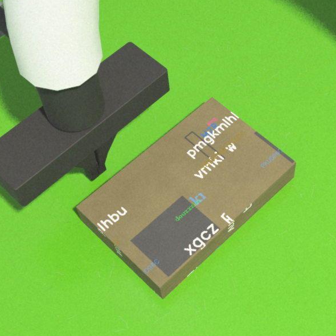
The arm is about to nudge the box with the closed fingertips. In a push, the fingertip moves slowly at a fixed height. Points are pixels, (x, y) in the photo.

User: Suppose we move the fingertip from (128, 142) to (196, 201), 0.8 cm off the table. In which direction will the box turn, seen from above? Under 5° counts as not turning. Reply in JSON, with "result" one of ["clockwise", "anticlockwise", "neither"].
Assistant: {"result": "neither"}
